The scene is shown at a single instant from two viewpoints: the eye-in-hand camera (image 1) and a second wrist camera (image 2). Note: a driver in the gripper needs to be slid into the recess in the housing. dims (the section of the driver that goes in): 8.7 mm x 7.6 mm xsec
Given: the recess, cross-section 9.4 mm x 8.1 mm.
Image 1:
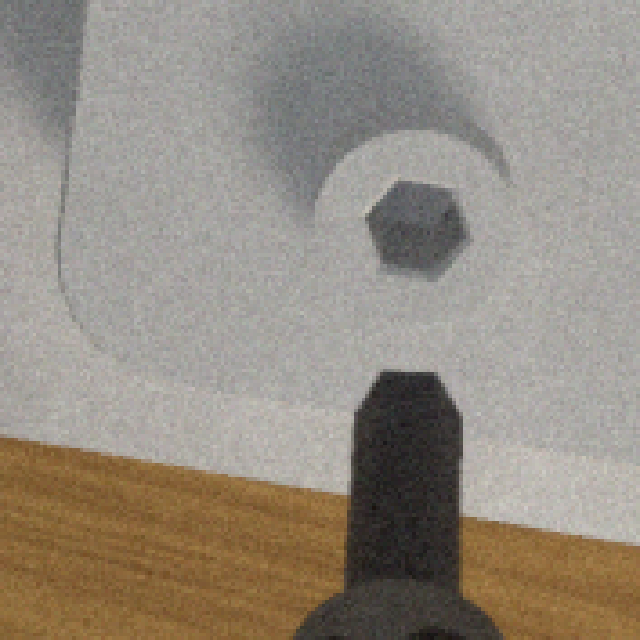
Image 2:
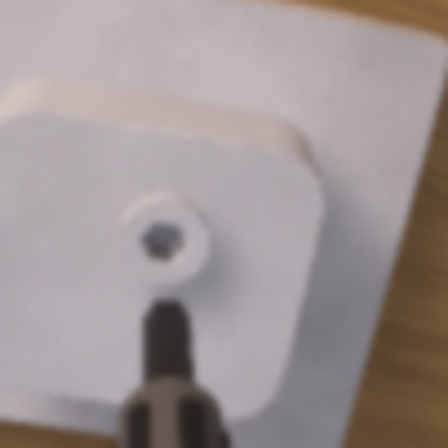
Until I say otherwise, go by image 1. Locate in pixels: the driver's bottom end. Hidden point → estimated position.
[408, 411]
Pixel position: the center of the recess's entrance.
[415, 229]
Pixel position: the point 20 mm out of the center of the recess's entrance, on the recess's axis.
[415, 329]
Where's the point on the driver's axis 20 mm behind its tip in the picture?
[403, 536]
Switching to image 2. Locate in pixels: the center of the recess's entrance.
[164, 244]
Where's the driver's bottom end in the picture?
[166, 316]
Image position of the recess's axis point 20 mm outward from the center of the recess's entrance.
[163, 281]
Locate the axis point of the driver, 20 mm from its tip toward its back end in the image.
[168, 366]
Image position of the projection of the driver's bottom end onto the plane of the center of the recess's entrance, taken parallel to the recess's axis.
[167, 245]
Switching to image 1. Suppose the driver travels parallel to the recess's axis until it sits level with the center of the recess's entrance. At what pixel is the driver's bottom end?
[409, 225]
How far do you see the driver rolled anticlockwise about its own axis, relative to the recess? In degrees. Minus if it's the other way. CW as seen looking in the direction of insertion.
10
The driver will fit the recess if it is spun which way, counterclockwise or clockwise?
clockwise
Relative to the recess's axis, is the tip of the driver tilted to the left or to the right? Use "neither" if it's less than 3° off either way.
neither
